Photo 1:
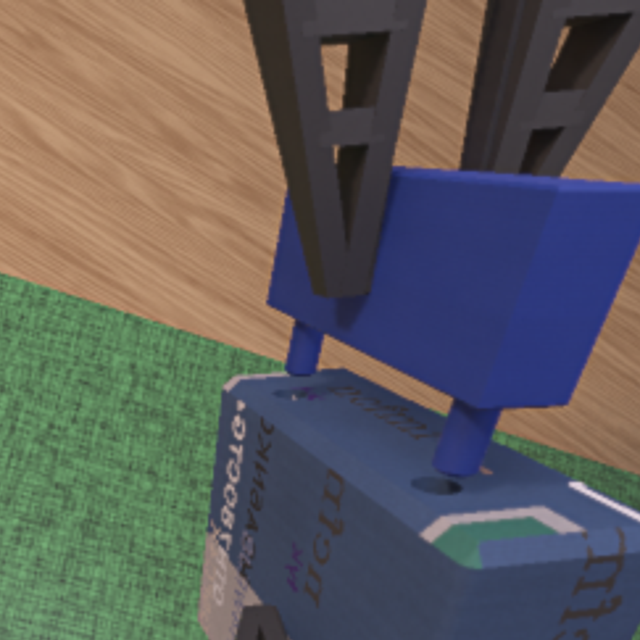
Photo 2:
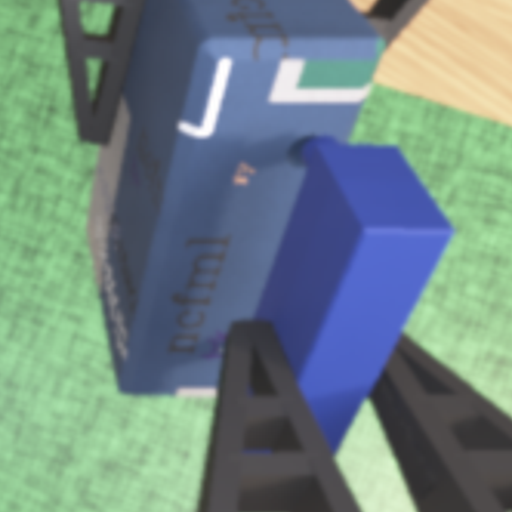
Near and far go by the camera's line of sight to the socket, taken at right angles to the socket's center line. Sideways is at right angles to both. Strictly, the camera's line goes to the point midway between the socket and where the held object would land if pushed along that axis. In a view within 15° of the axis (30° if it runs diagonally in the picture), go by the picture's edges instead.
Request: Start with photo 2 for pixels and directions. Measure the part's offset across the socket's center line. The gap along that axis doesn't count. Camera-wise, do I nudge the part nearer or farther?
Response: farther
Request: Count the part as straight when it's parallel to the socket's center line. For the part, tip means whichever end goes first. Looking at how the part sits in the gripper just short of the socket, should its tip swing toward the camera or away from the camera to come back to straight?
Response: Its tip should swing 3° toward the camera.
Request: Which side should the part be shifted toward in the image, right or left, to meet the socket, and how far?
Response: Left, 1.4 mm
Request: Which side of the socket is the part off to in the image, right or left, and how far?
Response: Right, 1.4 mm
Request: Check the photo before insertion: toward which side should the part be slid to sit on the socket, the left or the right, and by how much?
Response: The left, 1.4 mm
